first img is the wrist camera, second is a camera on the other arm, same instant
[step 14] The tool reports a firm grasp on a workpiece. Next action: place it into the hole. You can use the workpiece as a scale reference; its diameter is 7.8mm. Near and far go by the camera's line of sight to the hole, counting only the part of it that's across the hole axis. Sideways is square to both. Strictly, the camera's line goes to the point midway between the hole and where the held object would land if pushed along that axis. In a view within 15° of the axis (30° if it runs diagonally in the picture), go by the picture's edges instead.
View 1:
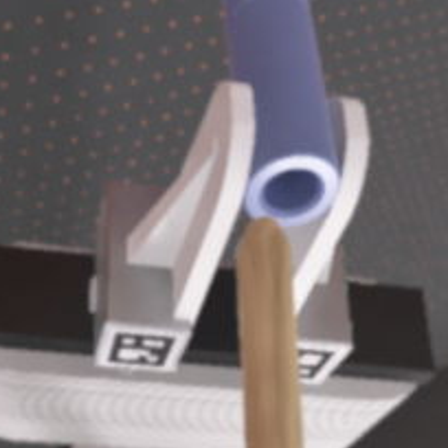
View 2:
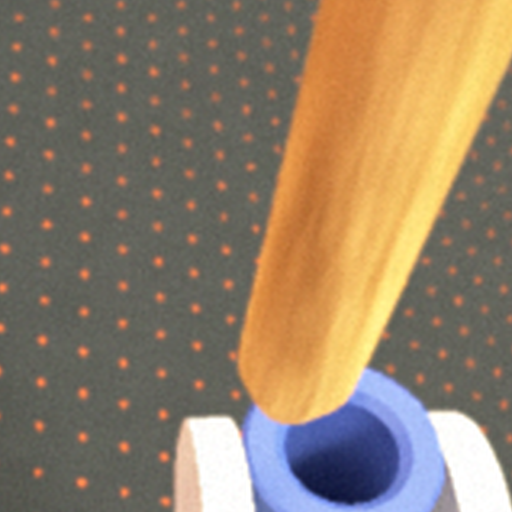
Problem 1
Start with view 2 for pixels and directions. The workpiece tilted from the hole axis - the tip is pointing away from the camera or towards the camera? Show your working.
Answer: If it were straight, the workpiece would be seen about 31° from end-on
It's seen about 27° from end-on
Its back end leans 31 - 27 = 4° towards the camera, so its tip points away from the camera
Final answer: away
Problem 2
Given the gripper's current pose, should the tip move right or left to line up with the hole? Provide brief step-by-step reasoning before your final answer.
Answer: Tip at (287, 393), hole at (343, 446)
Gap along the axis ≈ 7.9 mm
Pushed straight in, it lands at (270, 445)
Its miss has a component of 68.8 px left
Scale that way ≈ 13.72 px/mm
Offset = 68.8 / 13.72 = 5.0 mm
Final answer: right
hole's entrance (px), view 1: (291, 193)
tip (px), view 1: (263, 227)
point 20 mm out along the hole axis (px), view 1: (306, 295)
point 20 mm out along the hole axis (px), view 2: (411, 294)
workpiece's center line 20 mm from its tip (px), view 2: (342, 234)
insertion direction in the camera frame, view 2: [0.02, 0.56, 0.83]
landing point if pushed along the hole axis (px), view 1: (258, 188)
